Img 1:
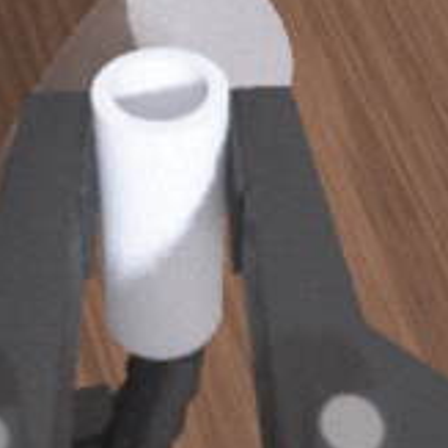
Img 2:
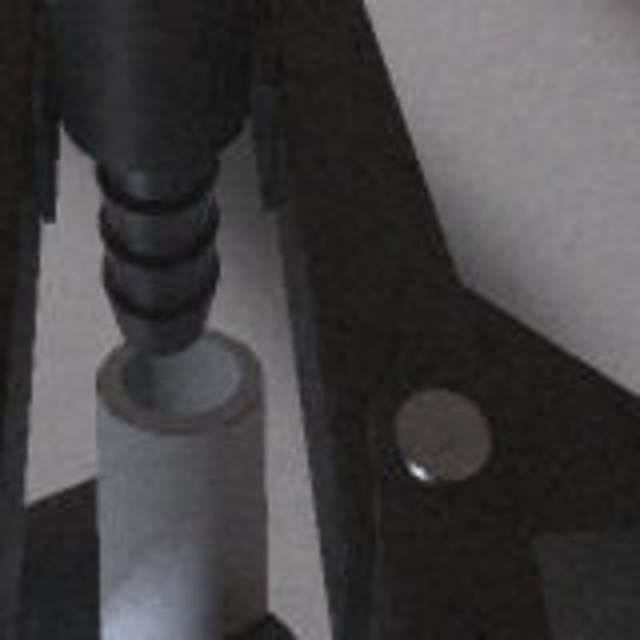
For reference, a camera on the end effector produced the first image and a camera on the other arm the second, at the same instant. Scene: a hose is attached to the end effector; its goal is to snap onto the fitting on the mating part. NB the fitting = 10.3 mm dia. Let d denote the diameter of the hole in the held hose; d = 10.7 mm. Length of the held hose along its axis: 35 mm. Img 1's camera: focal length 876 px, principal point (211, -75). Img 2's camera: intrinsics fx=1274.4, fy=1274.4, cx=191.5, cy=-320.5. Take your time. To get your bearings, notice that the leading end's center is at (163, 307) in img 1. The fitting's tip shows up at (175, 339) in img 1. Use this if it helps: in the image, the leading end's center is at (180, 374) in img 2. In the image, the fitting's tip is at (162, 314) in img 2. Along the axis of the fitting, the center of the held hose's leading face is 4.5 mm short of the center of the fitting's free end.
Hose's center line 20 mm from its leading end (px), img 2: (184, 586)
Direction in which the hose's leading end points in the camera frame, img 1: [-0.02, 0.88, 0.48]
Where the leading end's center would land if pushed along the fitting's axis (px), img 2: (179, 341)
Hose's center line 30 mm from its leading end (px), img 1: (161, 126)
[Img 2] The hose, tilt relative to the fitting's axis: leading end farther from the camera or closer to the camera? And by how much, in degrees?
Farther, 22°
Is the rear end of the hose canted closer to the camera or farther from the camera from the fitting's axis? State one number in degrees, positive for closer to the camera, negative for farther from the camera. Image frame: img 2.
22
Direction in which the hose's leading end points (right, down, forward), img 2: [-0.02, -1.00, -0.09]
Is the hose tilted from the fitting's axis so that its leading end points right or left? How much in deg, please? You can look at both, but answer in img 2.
Right, 1°
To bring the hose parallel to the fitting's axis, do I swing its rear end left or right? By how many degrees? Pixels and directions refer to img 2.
Right, 1°
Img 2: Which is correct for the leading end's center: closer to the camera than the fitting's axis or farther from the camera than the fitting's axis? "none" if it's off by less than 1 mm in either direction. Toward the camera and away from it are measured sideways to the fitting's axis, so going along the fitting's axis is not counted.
Closer
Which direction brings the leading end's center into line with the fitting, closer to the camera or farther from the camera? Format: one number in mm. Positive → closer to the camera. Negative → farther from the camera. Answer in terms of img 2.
-2.7
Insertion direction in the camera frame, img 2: [-0.01, -0.89, -0.45]
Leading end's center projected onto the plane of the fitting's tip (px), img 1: (153, 335)
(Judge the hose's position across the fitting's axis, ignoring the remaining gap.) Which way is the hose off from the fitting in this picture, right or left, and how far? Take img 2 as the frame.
Right, 1.4 mm
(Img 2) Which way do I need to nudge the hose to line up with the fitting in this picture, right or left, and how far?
Left, 1.4 mm
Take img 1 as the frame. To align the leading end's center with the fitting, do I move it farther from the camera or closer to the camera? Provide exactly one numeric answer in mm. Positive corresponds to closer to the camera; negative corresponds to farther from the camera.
-1.0
